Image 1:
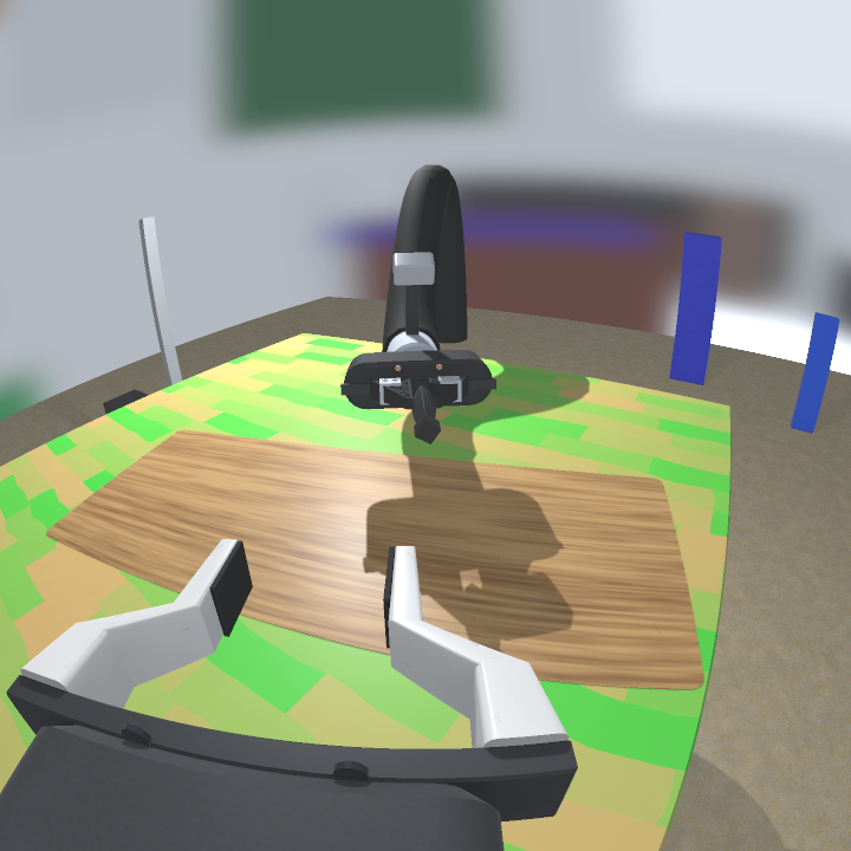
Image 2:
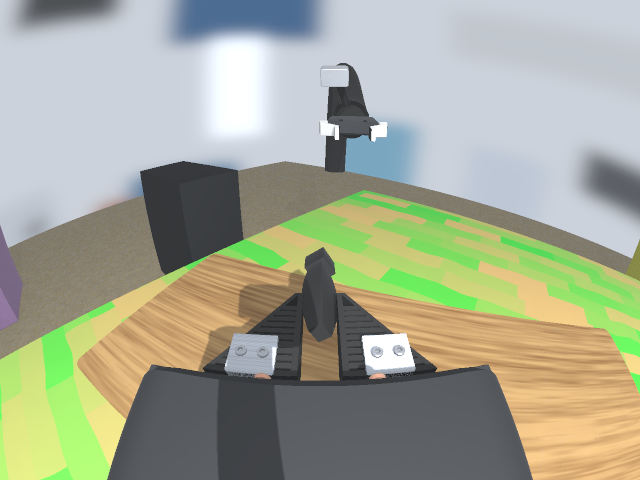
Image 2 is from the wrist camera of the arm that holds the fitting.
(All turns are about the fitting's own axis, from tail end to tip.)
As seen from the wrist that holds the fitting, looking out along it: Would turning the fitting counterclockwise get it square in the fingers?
No
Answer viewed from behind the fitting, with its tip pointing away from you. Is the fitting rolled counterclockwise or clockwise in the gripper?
Counterclockwise
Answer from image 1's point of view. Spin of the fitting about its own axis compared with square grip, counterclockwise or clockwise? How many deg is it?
Clockwise, 32 degrees
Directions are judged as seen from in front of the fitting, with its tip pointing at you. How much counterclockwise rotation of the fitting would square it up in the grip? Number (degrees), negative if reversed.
+32
